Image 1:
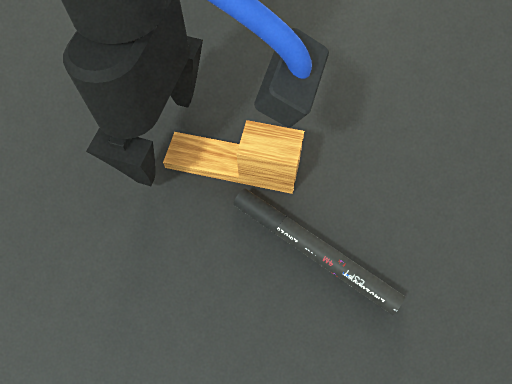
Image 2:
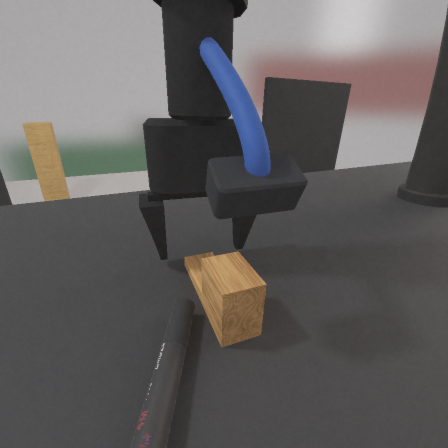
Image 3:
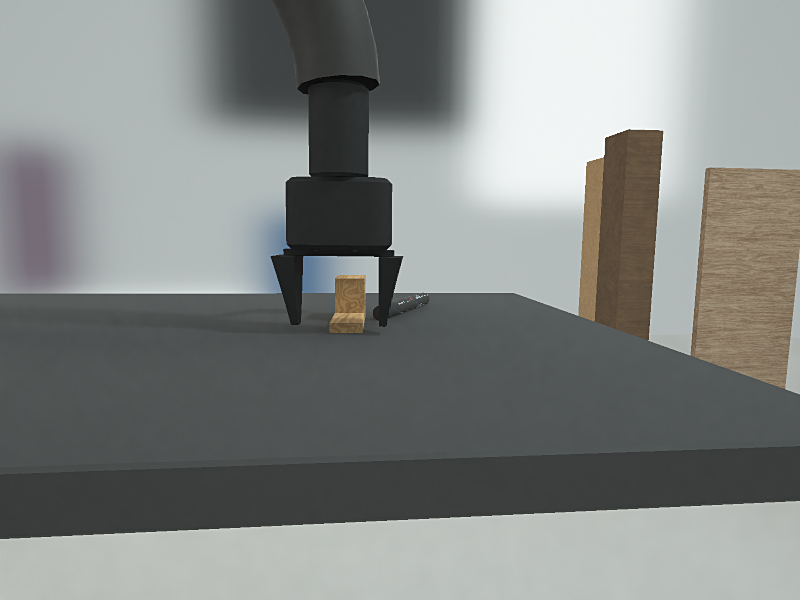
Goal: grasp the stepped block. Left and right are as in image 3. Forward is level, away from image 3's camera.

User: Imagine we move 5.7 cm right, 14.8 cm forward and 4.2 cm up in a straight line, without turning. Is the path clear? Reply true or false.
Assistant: false
